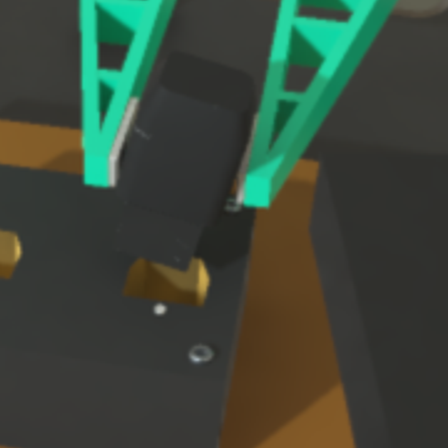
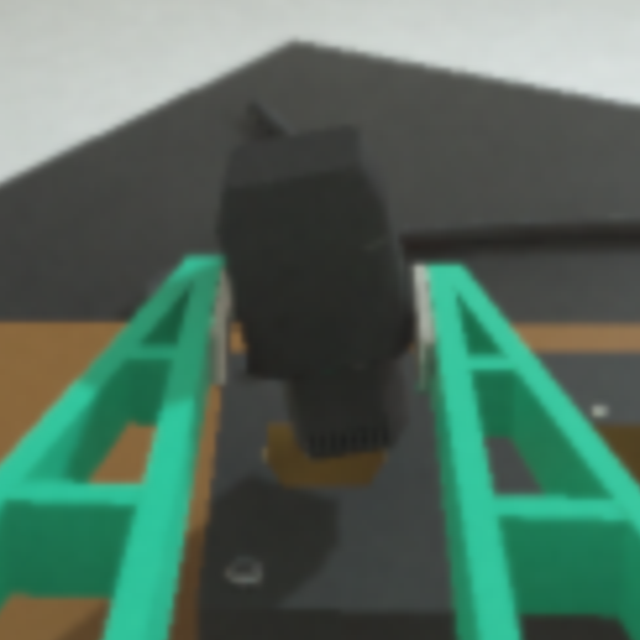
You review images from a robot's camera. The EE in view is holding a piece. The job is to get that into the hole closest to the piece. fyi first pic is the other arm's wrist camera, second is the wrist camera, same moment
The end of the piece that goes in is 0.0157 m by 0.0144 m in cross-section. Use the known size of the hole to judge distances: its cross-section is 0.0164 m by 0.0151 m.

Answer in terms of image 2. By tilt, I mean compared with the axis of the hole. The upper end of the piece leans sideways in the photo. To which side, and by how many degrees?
Left, 12°
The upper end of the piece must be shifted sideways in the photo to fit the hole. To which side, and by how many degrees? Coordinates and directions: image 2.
Right, 12°
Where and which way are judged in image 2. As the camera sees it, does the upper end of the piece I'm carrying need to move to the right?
Yes
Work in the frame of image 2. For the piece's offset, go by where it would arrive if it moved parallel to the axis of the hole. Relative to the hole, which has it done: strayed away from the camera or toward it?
toward
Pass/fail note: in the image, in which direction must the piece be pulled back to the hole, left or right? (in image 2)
Left
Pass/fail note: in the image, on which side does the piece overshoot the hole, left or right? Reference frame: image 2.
Right
